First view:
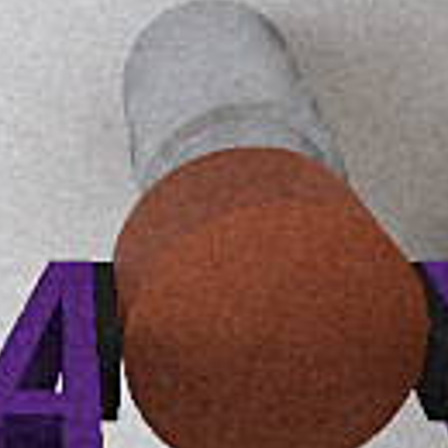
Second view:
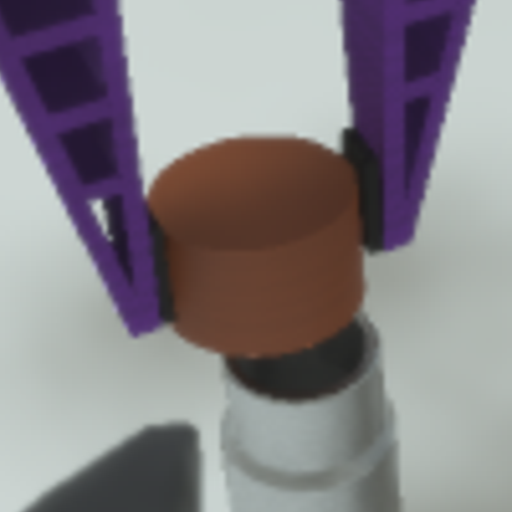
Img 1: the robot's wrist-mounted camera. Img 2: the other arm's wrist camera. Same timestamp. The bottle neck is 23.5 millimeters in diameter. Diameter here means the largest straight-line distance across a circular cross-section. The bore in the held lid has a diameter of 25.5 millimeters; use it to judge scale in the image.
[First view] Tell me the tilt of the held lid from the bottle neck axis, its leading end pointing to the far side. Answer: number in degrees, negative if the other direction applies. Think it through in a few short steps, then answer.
If it were straight, the held lid would be seen about 30° from end-on
It's seen about 25° from end-on
Its back end leans 30 - 25 = 5° to the near side, so its leading end points to the far side
Answer: 5

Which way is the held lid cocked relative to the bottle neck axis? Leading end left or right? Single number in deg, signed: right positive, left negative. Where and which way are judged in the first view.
-4

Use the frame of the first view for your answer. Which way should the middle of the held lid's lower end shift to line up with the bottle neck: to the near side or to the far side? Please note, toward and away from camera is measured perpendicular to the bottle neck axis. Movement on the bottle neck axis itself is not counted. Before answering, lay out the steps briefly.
The first view: leading end at x=243, y=274, bottle neck at x=262, y=263
The second view: leading end at x=264, y=295, bottle neck at x=300, y=345
Let g be the gap along the axis, d the offset away from the first view's camera, and s the offset to the right in the first view
s ≈ -2.4 mm
In the first view it looks 0.6 mm out along the axis: 0.5 g + 0.86 d + 0.01 s = 0.6
In the second view it looks 7.6 mm out along the axis: 0.72 g - 0.54 d + 0.43 s = 7.6
Solving: g = 8.7 mm, d = -4.3 mm
Answer: Far side
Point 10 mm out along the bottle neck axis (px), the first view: x=275, y=307
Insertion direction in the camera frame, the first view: [0.00, -0.53, 0.85]
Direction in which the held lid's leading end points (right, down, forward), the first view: [-0.03, -0.42, 0.91]
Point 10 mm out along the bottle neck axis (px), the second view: x=296, y=295
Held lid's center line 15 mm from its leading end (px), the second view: x=253, y=208
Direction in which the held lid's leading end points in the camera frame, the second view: [0.09, 0.79, 0.61]
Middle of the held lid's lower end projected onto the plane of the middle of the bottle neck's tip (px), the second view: x=268, y=339
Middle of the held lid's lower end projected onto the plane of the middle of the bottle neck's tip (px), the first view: x=233, y=238

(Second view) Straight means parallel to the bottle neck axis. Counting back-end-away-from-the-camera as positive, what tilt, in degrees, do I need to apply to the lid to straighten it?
-7 degrees

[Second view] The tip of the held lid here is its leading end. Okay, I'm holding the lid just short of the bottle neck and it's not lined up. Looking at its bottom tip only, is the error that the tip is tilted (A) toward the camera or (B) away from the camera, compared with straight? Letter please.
A
